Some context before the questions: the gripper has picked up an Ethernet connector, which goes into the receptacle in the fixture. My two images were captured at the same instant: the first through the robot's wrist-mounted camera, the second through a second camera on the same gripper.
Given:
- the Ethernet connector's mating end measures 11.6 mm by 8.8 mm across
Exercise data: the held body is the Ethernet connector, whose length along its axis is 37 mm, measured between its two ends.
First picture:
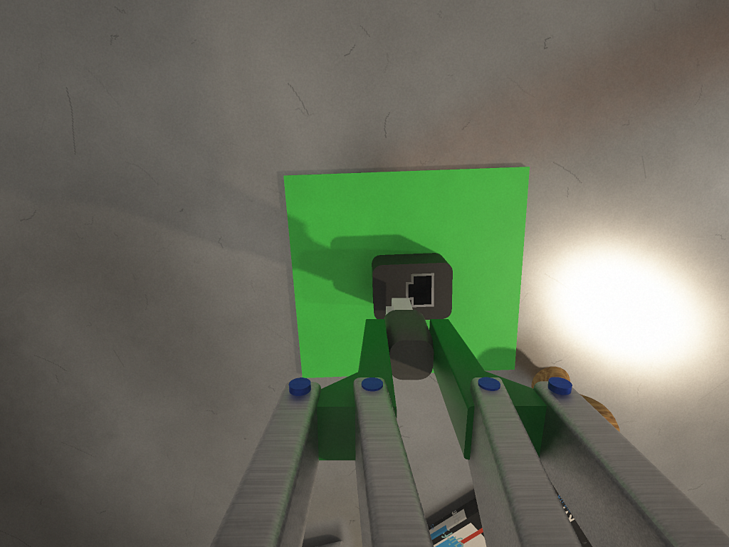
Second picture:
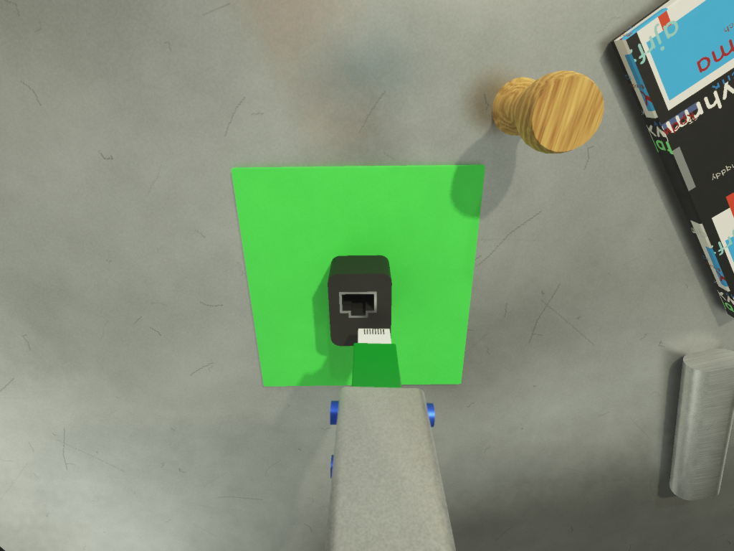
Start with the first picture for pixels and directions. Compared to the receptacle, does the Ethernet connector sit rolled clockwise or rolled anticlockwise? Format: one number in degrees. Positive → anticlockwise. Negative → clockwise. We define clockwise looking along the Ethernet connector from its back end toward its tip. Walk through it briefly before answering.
Across its tip, its midline runs from (388, 311) to (411, 311)
Matched to the receptacle, that would run from (388, 312) to (411, 311)
So it's rolled about 2° clockwise
Final answer: -2

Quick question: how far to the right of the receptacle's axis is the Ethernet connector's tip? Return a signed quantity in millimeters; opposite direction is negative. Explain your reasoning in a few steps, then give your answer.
Tip at (399, 311), receptacle at (422, 290)
Gap along the axis ≈ 7.9 mm
Pushed straight in, it lands at (398, 304)
Its miss has a component of 27.9 px to the left
Scale that way ≈ 2.48 px/mm
Offset = 27.9 / 2.48 = 11.2 mm
Final answer: -11.2

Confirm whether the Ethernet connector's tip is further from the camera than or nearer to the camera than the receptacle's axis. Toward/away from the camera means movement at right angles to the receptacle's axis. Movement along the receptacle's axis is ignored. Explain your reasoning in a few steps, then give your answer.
The first picture: tip at (399, 311), receptacle at (422, 290)
The second picture: tip at (373, 335), receptacle at (358, 302)
Let g be the gap along the axis, d the offset away from the first picture's camera, and s the offset to the right in the first picture
s ≈ -11.3 mm
In the first picture it looks 3.9 mm out along the axis: 0.35 g + 0.93 d + 0.1 s = 3.9
In the second picture it looks 12.3 mm out along the axis: 0.49 g - 0.3 d - 0.82 s = 12.3
Solving: g = 7.7 mm, d = 2.5 mm
Final answer: further
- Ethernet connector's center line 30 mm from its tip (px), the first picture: (408, 348)
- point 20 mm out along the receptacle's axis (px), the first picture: (431, 308)
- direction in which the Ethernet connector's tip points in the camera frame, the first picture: [-0.02, -0.28, 0.96]
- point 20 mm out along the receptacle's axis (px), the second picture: (357, 331)
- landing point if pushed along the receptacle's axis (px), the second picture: (373, 324)
